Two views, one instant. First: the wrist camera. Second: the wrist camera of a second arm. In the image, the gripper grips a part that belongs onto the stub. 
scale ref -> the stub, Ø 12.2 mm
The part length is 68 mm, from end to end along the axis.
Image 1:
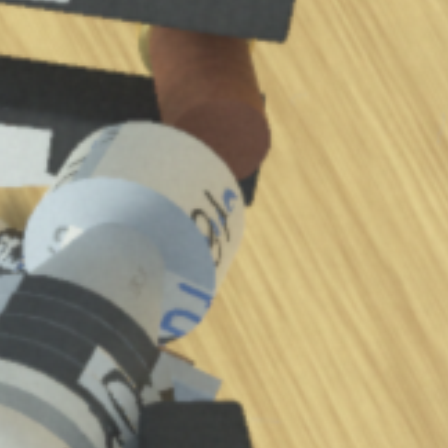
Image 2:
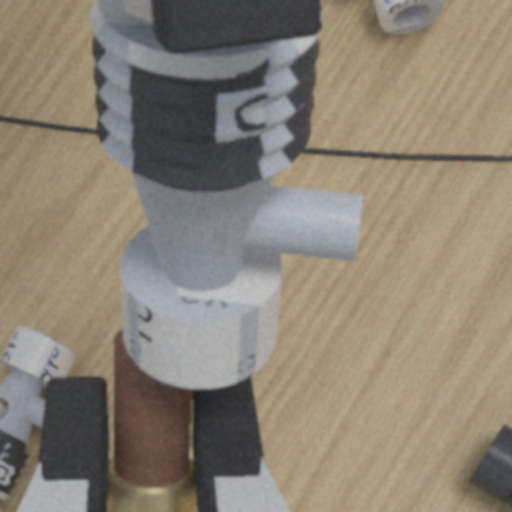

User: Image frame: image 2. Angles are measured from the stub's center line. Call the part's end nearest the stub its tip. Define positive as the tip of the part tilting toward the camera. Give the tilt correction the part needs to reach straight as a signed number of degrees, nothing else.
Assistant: 22
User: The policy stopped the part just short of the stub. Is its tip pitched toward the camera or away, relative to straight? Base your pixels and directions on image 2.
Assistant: Its tip is pitched away from the camera.
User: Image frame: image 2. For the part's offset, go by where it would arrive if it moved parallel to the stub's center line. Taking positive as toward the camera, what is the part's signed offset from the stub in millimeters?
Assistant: +7 mm
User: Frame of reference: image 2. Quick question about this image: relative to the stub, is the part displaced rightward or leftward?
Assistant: It's displaced rightward.
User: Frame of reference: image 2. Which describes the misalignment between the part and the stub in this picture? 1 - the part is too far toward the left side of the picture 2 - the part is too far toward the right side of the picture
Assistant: 2
